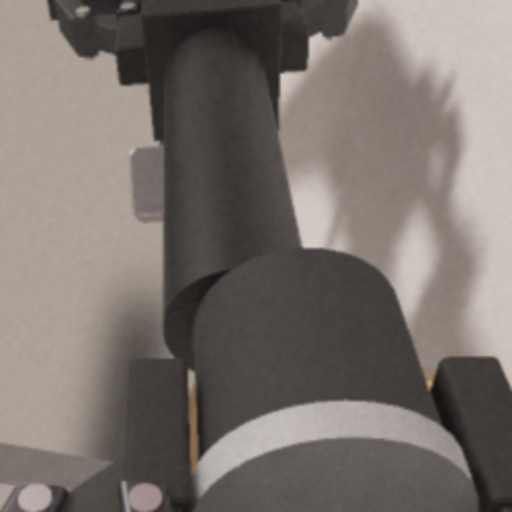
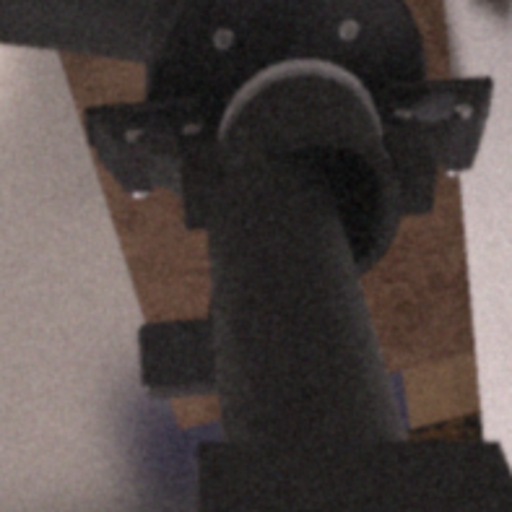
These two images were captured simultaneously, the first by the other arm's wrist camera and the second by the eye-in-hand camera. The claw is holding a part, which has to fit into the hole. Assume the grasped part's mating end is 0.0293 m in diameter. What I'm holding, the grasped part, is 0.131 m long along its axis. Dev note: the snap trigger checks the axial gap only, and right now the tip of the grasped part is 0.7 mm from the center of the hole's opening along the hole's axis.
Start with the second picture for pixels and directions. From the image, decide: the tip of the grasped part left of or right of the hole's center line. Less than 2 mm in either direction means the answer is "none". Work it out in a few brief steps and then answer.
Tip at [270, 219], hole at [316, 216]
Gap along the axis ≈ 0.7 mm
Pushed straight in, it lands at [270, 218]
Its miss has a component of 45.5 px left
Scale that way ≈ 4.51 px/mm
Offset = 45.5 / 4.51 = 10.1 mm
So: left

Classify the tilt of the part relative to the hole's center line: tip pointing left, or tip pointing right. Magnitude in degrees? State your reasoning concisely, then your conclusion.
Tip at [270, 219]
50 mm back along its center line: [292, 336]
If it were straight, that would be at [292, 336]
The difference has a component of 0.0 px right
At about 5.4 px/mm, that's 0.0 / 5.4 = 0.0 mm
Its tail end leans asin(0.0 / 50) = 0° that way
So: 0 degrees

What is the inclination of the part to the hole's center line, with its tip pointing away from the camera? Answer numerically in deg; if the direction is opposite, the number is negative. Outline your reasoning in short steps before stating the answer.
If it were straight, the part would be seen about 25° from end-on
It's seen about 25° from end-on
Its tail end leans 25 - 25 = 0°
So: 0
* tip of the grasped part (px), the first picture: [239, 328]
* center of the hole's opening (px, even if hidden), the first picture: [295, 329]
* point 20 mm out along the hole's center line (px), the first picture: [283, 263]
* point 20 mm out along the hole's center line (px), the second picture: [327, 257]
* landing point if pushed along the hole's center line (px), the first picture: [239, 331]
